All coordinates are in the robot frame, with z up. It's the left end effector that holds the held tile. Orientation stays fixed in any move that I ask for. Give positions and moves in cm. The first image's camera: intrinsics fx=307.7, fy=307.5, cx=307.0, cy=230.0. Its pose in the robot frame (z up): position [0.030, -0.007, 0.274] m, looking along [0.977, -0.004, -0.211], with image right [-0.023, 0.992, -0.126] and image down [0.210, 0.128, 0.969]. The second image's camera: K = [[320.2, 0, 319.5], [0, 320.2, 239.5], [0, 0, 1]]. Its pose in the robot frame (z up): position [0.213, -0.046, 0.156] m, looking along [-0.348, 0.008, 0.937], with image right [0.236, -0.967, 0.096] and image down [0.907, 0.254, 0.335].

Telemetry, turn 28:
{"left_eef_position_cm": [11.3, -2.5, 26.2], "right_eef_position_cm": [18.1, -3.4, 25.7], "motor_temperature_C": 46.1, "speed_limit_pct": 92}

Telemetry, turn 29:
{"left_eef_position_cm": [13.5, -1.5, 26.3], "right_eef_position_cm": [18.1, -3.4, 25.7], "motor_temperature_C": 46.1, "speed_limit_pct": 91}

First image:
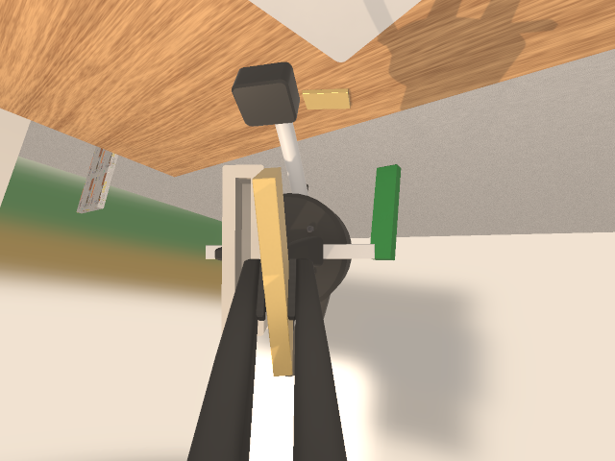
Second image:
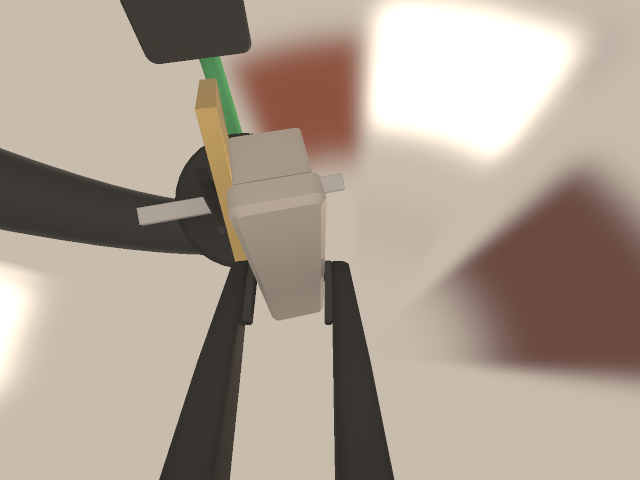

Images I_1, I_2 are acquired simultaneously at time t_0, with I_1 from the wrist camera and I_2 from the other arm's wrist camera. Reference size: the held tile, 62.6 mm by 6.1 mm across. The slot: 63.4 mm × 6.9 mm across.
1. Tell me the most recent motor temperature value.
46.1 C

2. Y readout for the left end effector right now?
-1.5 cm

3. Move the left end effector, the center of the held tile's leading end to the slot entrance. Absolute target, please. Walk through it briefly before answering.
Now at [13.5, -1.5, 26.3]
Move by [1.2, -1.7, 0.1]
x: 13.5 + 1.2 = 14.7
y: -1.5 - 1.7 = -3.2
z: 26.3 + 0.1 = 26.4
=> [14.7, -3.2, 26.4]
